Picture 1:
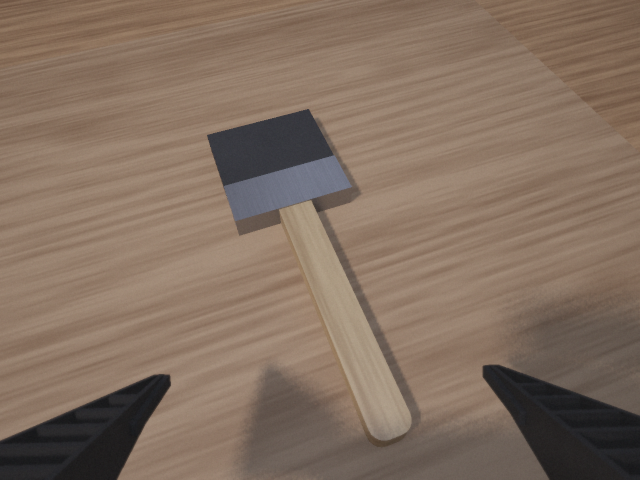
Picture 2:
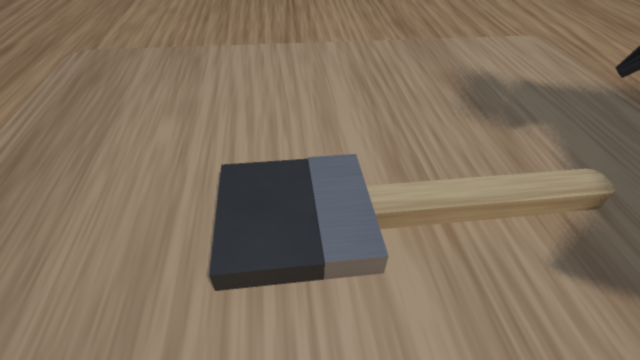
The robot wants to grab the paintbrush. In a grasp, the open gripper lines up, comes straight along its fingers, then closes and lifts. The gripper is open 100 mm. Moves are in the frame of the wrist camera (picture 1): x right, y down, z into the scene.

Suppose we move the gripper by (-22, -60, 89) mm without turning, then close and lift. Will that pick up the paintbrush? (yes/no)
no
